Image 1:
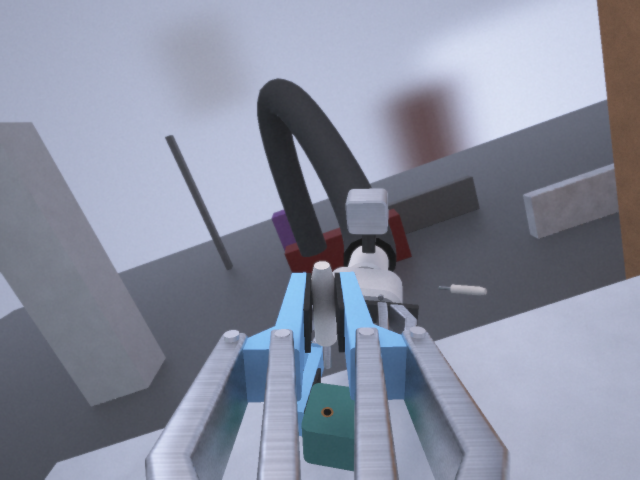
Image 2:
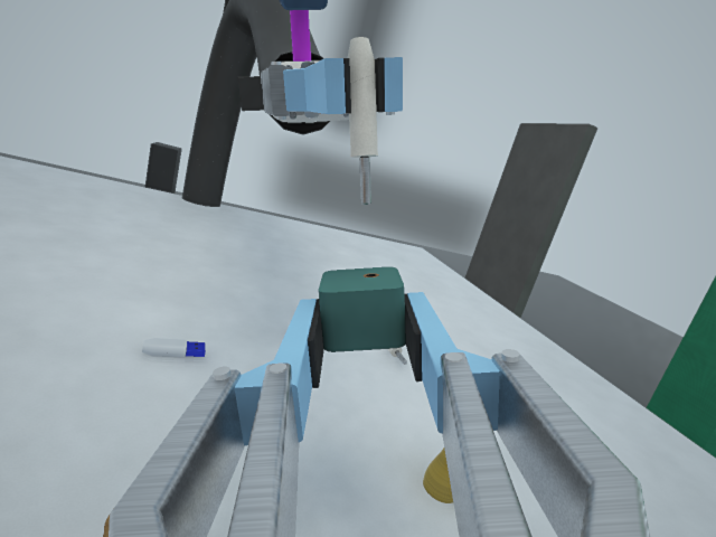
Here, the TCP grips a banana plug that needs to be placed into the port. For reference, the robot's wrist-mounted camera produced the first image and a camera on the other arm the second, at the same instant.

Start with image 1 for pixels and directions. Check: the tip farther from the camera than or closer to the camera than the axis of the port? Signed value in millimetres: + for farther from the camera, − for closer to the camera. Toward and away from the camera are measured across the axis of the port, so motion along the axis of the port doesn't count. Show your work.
Image 1: tip at [327, 366], port at [327, 412]
Image 2: tip at [366, 204], port at [371, 275]
Let g be the gap along the axis, d the offset away from image 1's camera, and s the offset to the right in image 1
s ≈ 0.6 mm
In image 1 it looks 20.4 mm out along the axis: 0.66 g + 0.75 d = 20.4
In image 2 it looks 27.5 mm out along the axis: 0.96 g - 0.26 d - 0.06 s = 27.5
Solving: g = 29.1 mm, d = 1.6 mm
=> 1.6

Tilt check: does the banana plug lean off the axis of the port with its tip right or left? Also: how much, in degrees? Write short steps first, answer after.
Tip at [327, 366]
50 mm back along its center line: [322, 282]
If it were straight, that would be at [326, 278]
The difference has a component of 3.3 px left
At about 2.28 px/mm, that's 3.3 / 2.28 = 1.4 mm
Its tail end leans asin(1.4 / 50) = 2° that way, so its tip points right
=> right, 2°

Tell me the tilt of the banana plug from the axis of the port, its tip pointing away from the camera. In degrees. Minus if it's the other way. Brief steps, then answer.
If it were straight, the banana plug would be seen about 48° from end-on
It's seen about 44° from end-on
Its tail end leans 48 - 44 = 4° closer to the camera, so its tip points farther from the camera
=> 4
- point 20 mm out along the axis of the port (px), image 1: [326, 383]
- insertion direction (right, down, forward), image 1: [0.02, 0.92, 0.40]
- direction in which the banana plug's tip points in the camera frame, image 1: [0.05, 0.89, 0.46]
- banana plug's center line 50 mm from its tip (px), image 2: [360, 65]
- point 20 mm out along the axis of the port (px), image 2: [368, 226]
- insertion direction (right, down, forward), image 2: [0.06, 0.97, 0.25]
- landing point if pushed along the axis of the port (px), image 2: [370, 276]
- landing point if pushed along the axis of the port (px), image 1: [328, 409]
